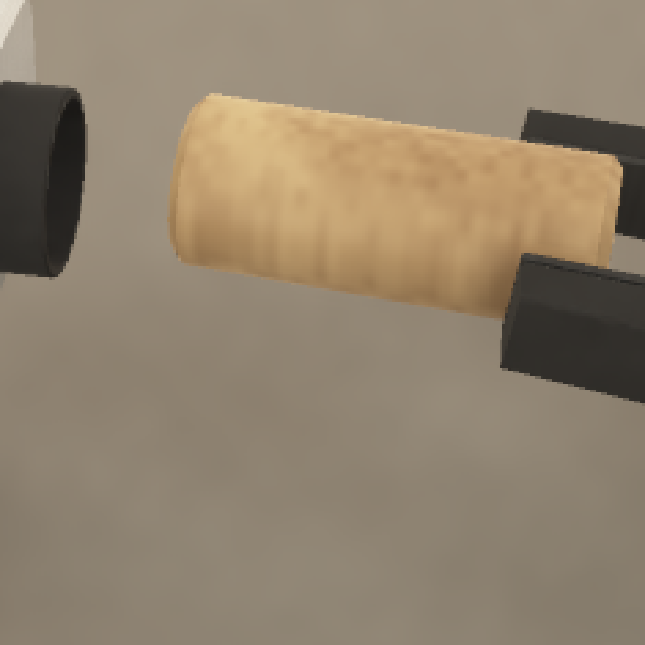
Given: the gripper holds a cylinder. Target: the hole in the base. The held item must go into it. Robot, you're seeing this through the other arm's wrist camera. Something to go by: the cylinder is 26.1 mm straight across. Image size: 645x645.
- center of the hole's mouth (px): (66, 182)
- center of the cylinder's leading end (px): (189, 177)
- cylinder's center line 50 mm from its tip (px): (520, 231)
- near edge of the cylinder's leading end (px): (172, 174)
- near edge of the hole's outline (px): (48, 181)
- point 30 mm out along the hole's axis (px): (258, 202)
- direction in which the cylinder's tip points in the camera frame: [-0.96, -0.14, 0.24]
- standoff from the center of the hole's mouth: 19.4 mm
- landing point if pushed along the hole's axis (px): (63, 164)
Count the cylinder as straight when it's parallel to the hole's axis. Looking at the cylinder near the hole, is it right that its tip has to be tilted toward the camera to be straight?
Yes
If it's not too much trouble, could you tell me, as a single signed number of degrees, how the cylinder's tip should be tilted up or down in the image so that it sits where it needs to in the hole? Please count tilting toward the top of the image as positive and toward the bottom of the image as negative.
-3.6°
